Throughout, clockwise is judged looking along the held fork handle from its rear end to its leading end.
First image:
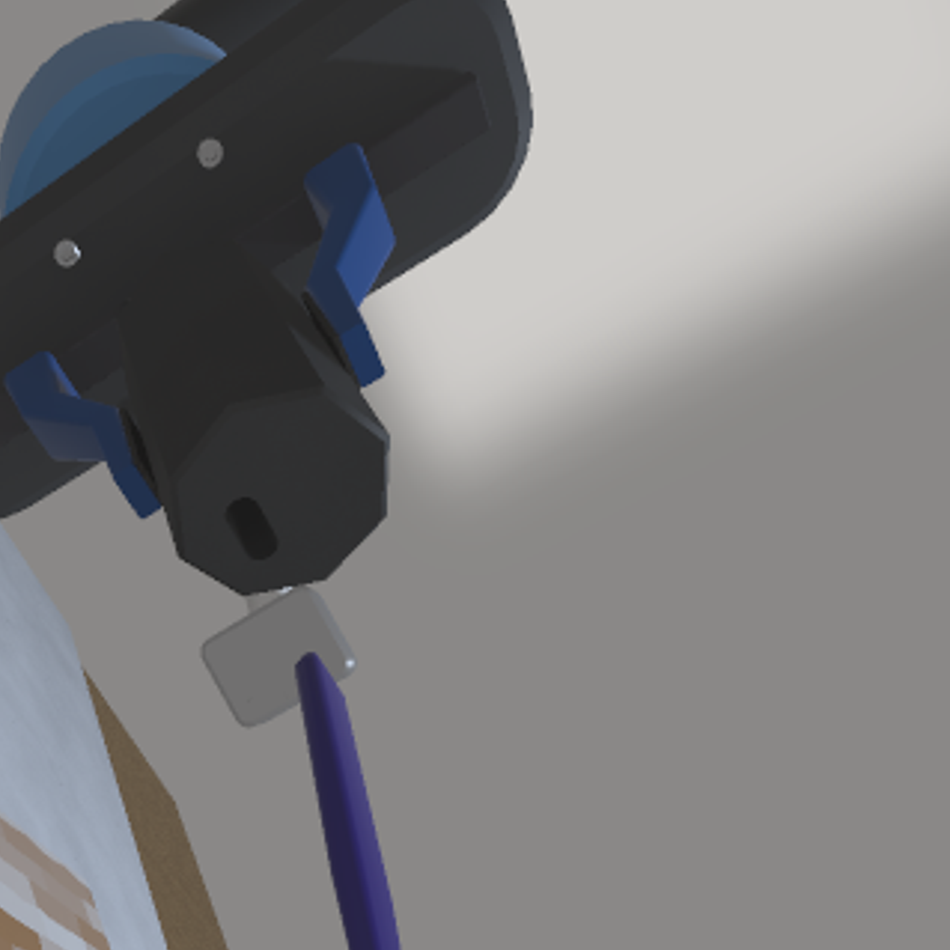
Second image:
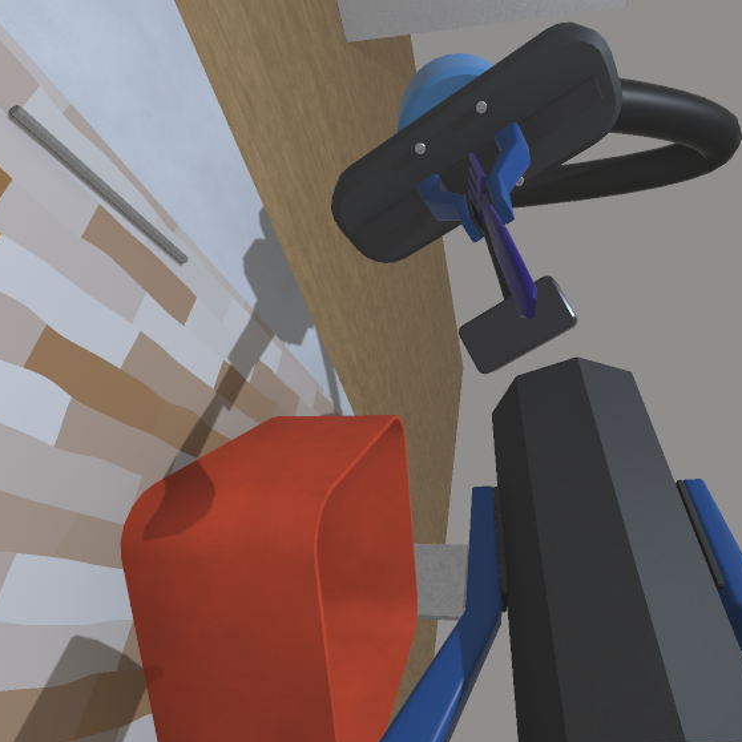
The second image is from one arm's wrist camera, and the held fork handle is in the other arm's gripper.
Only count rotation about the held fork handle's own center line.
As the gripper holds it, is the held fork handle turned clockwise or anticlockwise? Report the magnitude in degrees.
32° anticlockwise
